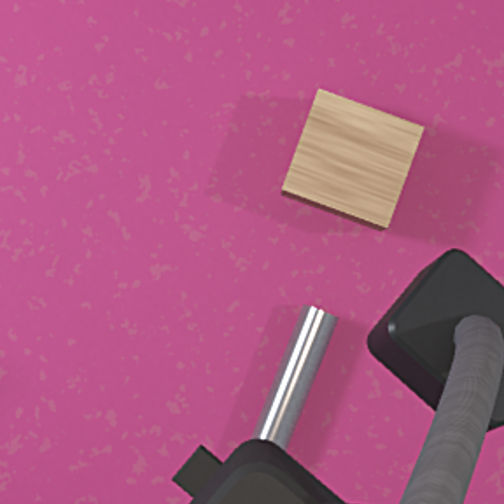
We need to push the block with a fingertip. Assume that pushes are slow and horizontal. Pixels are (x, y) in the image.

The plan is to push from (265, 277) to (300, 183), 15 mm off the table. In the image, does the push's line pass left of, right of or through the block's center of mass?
Left of it

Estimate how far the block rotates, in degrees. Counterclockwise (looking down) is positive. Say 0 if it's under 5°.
-19
